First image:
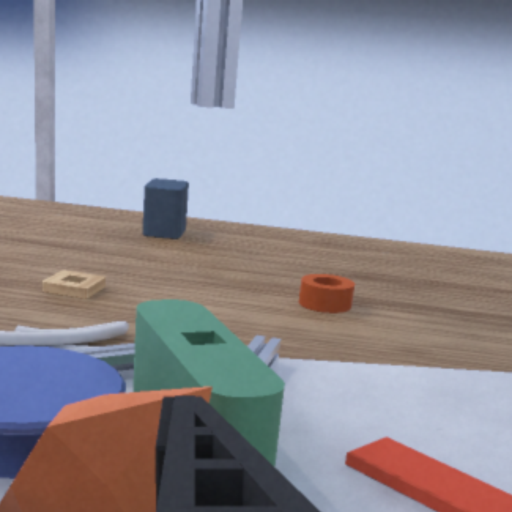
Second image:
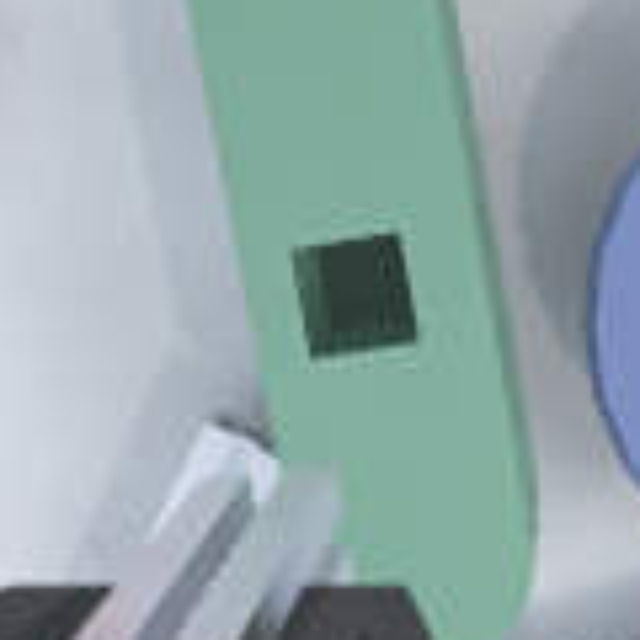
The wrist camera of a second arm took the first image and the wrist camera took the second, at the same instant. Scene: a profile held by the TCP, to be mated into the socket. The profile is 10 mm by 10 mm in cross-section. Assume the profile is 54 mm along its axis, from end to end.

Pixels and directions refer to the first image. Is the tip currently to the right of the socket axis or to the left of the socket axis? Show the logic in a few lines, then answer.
Tip at (212, 106), socket at (203, 338)
Gap along the axis ≈ 67.1 mm
Pushed straight in, it lands at (196, 327)
Its miss has a component of 7.7 px to the left
Scale that way ≈ 3.19 px/mm
Offset = 7.7 / 3.19 = 2.4 mm
Answer: Left
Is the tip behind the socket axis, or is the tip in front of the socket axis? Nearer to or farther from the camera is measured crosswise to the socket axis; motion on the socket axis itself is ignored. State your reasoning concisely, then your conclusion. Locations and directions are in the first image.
Tip at (212, 106), socket at (203, 338)
Gap along the axis ≈ 67.1 mm
Pushed straight in, it lands at (196, 327)
Its miss has a component of 9.6 px away from the viewer
Scale that way ≈ 1.06 px/mm
Offset = 9.6 / 1.06 = 9.1 mm
Answer: Behind
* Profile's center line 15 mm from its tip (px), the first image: (216, 49)
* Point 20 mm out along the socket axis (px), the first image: (208, 274)
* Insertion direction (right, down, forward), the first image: [-0.07, 0.91, 0.40]
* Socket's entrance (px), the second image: (354, 296)
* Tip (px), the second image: (278, 536)
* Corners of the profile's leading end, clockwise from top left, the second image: (200, 479), (334, 461), (356, 592), (223, 610)
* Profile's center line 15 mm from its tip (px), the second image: (250, 586)
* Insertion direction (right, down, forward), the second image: [0.00, -0.24, 0.97]
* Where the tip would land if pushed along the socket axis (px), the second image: (363, 388)
